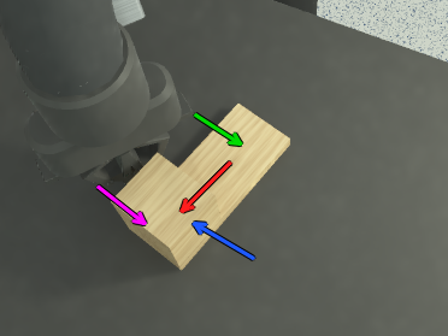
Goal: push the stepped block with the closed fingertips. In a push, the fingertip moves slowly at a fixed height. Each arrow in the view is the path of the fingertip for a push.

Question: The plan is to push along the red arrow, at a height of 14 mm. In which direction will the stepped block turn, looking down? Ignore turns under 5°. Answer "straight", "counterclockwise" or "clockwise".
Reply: straight
